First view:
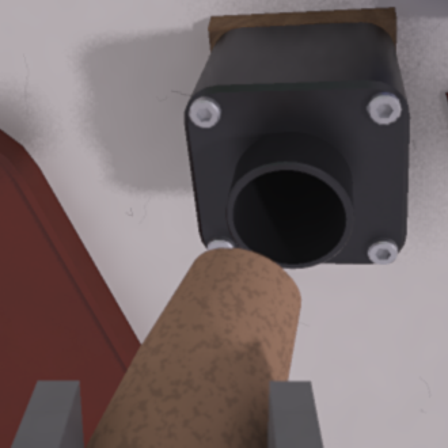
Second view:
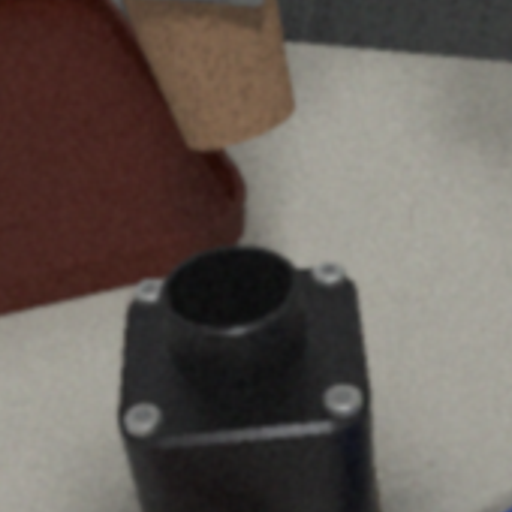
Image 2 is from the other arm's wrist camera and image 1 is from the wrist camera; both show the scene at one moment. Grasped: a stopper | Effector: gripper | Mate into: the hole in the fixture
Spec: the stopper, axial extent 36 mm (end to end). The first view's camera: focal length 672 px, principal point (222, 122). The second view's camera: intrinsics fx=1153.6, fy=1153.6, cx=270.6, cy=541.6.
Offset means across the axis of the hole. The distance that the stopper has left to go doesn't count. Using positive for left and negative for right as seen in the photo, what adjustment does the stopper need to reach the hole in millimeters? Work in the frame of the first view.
-6.1 mm

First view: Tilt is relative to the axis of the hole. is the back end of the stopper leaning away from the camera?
yes

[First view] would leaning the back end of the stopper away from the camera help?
no

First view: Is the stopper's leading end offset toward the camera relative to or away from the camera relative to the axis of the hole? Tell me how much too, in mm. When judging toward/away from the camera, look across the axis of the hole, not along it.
4.6 mm toward

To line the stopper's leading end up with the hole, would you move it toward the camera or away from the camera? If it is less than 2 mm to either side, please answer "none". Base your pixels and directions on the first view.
away

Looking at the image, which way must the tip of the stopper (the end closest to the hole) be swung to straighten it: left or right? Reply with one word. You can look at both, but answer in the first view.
left

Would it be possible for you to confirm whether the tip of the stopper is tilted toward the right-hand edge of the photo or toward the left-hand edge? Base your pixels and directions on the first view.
It is tilted toward the right-hand edge.
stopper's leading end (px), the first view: (245, 288)
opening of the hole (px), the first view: (288, 218)
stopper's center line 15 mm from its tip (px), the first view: (214, 366)
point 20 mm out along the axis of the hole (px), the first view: (282, 282)
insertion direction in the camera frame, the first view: [0.15, -0.44, 0.89]
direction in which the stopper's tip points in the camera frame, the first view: [0.33, -0.60, 0.73]
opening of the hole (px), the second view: (229, 286)
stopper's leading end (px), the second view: (240, 124)
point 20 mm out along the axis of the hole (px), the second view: (214, 189)
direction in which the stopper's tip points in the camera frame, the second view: [0.29, 0.76, 0.58]
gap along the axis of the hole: 28.4 mm
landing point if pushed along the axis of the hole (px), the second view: (259, 266)
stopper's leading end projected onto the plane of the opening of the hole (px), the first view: (261, 195)
